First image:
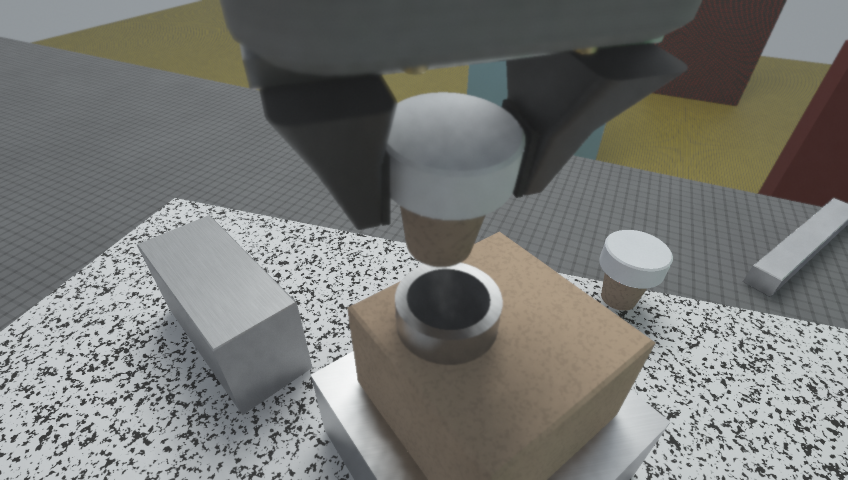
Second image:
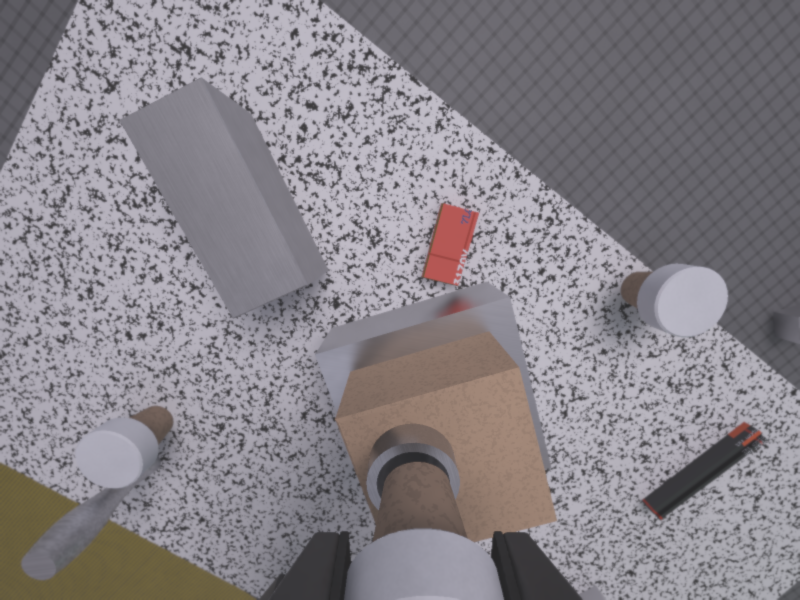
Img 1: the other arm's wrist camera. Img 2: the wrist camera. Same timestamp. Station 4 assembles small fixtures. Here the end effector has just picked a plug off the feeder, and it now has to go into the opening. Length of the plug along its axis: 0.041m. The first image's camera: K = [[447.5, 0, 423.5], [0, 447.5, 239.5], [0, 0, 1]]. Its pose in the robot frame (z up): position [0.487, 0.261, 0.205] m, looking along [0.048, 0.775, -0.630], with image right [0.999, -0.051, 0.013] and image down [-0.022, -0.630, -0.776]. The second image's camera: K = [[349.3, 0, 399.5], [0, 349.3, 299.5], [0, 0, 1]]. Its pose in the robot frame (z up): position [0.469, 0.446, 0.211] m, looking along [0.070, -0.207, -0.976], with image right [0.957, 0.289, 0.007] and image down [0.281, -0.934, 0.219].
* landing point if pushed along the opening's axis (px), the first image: [437, 274]

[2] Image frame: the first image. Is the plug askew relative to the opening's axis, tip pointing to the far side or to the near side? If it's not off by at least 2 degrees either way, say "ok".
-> far side
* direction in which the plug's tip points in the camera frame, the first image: [-0.05, 0.69, 0.72]
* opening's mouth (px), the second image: [413, 484]
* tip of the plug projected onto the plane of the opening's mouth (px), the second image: [414, 458]

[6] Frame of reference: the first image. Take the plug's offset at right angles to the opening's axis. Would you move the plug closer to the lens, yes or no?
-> Yes

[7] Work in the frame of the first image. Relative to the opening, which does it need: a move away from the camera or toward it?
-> toward
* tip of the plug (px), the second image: [416, 487]
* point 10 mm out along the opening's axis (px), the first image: [450, 274]

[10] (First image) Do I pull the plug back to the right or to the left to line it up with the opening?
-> right

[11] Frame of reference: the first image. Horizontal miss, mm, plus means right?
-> -4 mm
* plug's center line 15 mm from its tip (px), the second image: [419, 534]
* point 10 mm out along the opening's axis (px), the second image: [414, 506]
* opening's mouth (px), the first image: [448, 297]

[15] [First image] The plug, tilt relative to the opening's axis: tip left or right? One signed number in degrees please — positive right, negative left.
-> -3
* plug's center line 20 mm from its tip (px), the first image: [444, 193]
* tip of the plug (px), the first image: [439, 242]
